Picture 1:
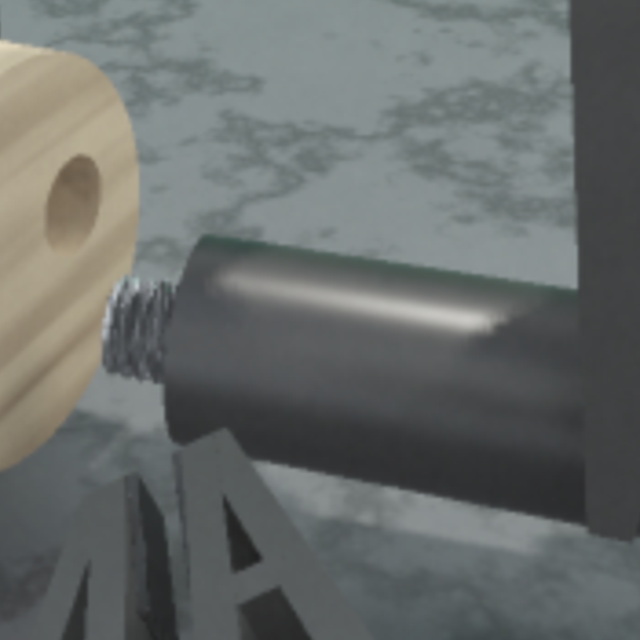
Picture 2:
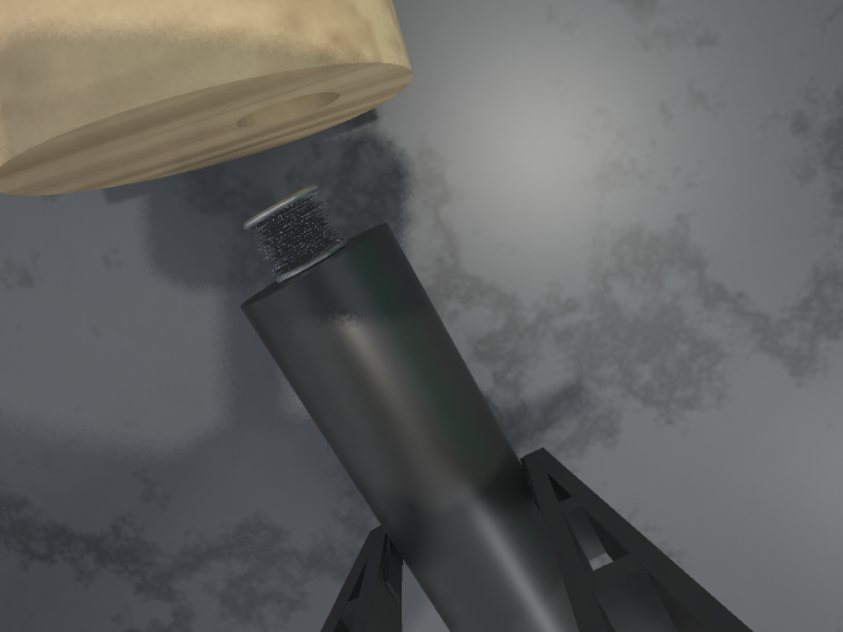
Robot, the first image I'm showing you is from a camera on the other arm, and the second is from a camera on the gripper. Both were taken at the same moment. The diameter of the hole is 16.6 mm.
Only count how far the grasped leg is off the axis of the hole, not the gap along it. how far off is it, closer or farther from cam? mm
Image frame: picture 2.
farther, 14.8 mm

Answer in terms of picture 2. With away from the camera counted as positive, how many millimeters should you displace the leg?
-14.8 mm

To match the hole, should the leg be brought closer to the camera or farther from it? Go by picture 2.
Closer

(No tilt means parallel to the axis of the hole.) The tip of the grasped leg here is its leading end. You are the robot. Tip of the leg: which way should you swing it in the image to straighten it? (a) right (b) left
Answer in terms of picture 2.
a

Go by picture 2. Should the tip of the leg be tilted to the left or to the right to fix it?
The tip should be tilted to the right.

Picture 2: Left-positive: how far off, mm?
6.6 mm
